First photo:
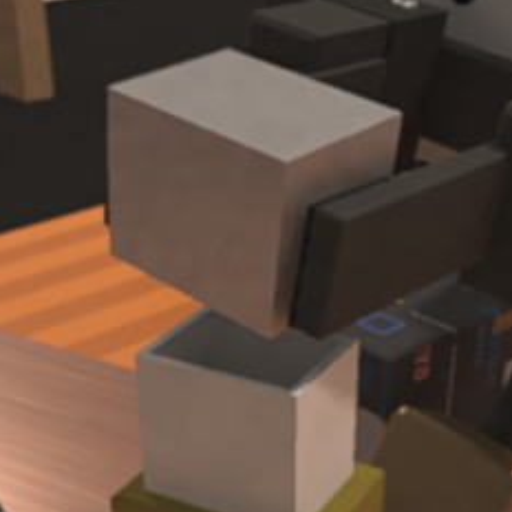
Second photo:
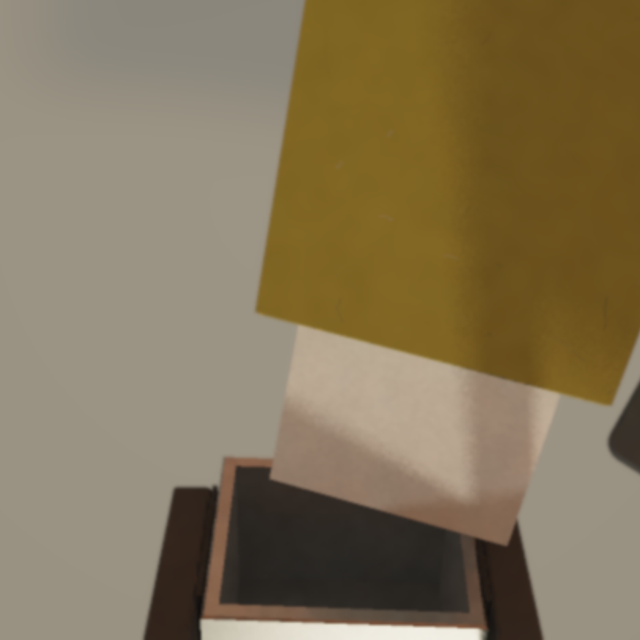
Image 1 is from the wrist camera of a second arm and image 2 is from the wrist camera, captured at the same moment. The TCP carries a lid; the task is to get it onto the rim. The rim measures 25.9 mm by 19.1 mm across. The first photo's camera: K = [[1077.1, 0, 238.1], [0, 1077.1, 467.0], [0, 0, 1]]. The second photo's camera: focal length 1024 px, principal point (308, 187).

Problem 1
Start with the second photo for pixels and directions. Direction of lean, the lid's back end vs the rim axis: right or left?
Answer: Right
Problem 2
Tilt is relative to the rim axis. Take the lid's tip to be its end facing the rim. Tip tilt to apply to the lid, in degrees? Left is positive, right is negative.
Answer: -7°
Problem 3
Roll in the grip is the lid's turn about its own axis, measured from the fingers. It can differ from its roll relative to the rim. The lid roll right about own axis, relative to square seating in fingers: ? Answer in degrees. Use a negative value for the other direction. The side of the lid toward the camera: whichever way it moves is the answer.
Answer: 0
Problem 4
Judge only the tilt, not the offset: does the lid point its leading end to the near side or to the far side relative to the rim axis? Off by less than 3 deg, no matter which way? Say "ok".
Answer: Near side
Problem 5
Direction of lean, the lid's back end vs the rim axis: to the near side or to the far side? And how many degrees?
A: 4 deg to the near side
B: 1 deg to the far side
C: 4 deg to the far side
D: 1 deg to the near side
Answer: C
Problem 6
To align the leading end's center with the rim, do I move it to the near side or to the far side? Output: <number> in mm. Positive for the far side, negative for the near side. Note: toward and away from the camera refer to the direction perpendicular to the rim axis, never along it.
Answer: 5
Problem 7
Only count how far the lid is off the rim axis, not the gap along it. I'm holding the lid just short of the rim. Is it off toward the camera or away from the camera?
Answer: It's off toward the camera.
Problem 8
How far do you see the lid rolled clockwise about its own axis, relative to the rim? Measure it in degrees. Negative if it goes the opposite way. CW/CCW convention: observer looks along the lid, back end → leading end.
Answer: 11
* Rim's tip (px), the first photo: (247, 346)
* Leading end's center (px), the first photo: (242, 268)
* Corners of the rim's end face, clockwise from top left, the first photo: (134, 353), (205, 304), (358, 339), (296, 396)
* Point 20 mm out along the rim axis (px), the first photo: (245, 210)
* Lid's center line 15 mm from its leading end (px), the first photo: (249, 168)
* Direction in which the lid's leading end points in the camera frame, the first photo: [-0.06, 0.77, 0.63]
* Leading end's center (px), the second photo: (344, 533)
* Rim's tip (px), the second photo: (399, 452)
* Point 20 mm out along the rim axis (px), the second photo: (367, 572)
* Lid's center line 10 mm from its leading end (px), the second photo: (341, 591)
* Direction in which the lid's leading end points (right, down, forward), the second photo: [0.01, -0.86, -0.51]
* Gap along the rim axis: 9 mm
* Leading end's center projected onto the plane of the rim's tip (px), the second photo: (358, 475)
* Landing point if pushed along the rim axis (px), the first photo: (243, 326)
